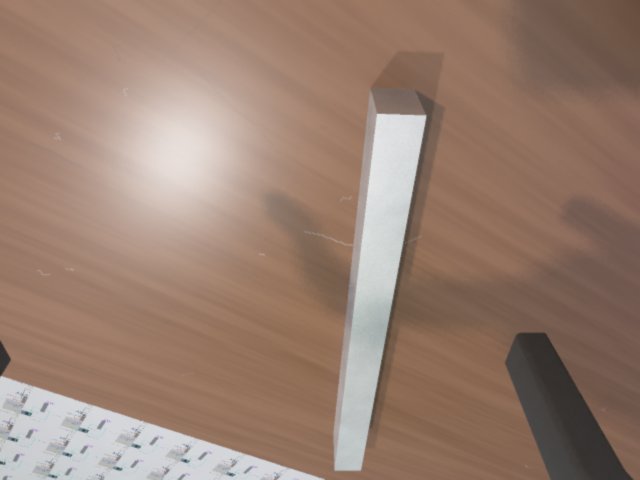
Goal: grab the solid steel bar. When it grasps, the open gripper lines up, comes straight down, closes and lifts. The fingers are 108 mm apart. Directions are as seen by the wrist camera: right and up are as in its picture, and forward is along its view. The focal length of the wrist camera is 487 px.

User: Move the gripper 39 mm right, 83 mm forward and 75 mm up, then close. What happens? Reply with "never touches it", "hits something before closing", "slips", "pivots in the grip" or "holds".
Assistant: pivots in the grip
